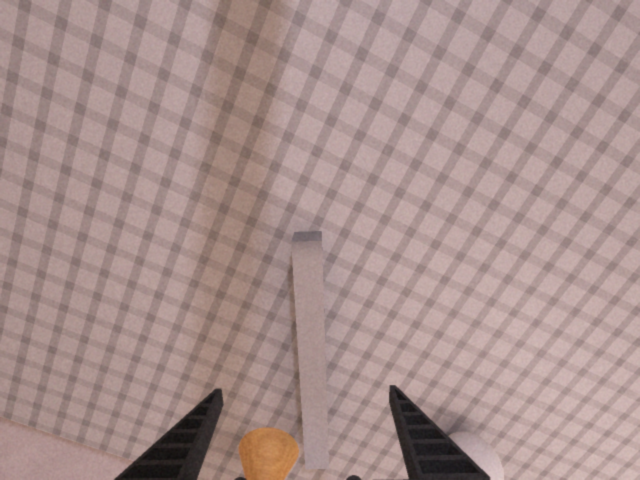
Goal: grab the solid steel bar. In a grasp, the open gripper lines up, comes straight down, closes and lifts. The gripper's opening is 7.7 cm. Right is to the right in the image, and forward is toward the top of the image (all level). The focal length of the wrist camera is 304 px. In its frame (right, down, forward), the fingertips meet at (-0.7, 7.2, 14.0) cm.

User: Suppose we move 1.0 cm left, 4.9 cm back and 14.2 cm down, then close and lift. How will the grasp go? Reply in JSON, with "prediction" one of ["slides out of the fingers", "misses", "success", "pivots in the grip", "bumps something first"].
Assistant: {"prediction": "pivots in the grip"}

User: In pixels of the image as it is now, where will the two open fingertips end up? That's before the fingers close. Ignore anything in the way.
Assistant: (262, 321) and (343, 320)
